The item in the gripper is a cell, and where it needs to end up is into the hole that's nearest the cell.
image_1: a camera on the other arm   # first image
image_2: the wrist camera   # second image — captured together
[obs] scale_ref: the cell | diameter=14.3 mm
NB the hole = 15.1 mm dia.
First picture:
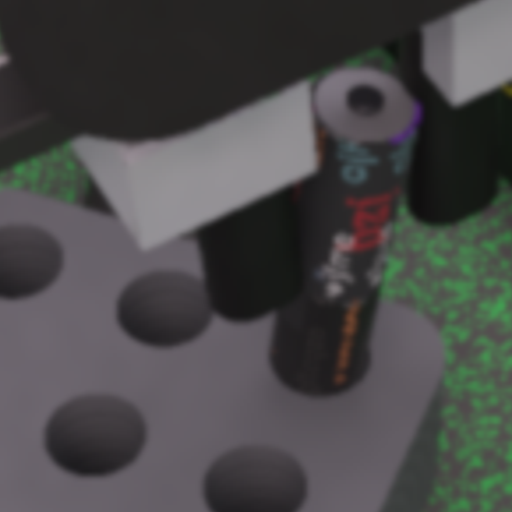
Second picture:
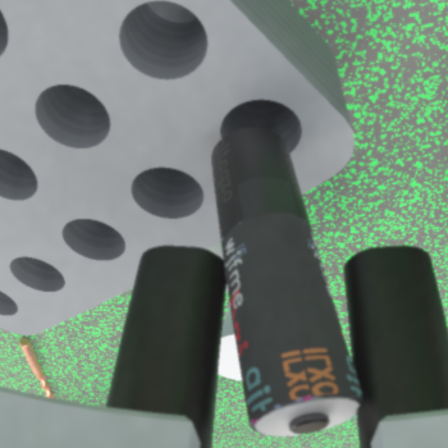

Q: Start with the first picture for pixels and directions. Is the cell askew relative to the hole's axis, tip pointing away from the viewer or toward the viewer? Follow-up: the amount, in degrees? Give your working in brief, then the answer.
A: If it were straight, the cell would be seen about 38° from end-on
It's seen about 41° from end-on
Its rear end leans 41 - 38 = 3° away from the viewer, so its tip points toward the viewer
=> 3° toward
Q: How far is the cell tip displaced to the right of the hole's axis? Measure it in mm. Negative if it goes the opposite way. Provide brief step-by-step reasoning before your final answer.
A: Tip at [316, 360], hole at [320, 356]
Gap along the axis ≈ 3.4 mm
Pushed straight in, it lands at [316, 374]
Its miss has a component of 4.0 px to the left
Scale that way ≈ 6.74 px/mm
Offset = 4.0 / 6.74 = 0.6 mm
=> -0.6
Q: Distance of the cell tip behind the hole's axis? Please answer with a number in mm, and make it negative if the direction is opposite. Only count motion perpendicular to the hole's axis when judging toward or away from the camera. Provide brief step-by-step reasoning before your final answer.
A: The first picture: tip at [316, 360], hole at [320, 356]
The second picture: tip at [249, 155], hole at [261, 132]
Let g be the gap along the axis, d the offset away from the first picture's camera, and s the offset to the right in the first picture
s ≈ -0.6 mm
In the first picture it looks -0.6 mm out along the axis: 0.62 g + 0.79 d = -0.6
In the second picture it looks 4.3 mm out along the axis: 0.62 g - 0.69 d + 0.37 s = 4.3
Solving: g = 3.4 mm, d = -3.5 mm
=> -3.5
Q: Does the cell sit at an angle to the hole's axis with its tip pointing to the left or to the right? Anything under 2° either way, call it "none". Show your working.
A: Tip at [316, 360]
50 mm back along its center line: [364, 103]
If it were straight, that would be at [313, 113]
The difference has a component of 51.8 px to the right
At about 7.95 px/mm, that's 51.8 / 7.95 = 6.5 mm
Its rear end leans asin(6.5 / 50) = 7° that way, so its tip points to the left
=> left
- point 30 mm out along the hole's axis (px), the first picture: [318, 219]
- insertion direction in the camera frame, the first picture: [0.01, 0.50, 0.87]
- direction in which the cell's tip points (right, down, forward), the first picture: [-0.12, 0.53, 0.84]
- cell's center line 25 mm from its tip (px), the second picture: [272, 265]
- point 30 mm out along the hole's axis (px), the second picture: [264, 262]
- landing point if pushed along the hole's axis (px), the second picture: [249, 144]
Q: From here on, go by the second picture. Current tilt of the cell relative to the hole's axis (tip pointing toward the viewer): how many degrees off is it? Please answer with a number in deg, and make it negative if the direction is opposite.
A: 1
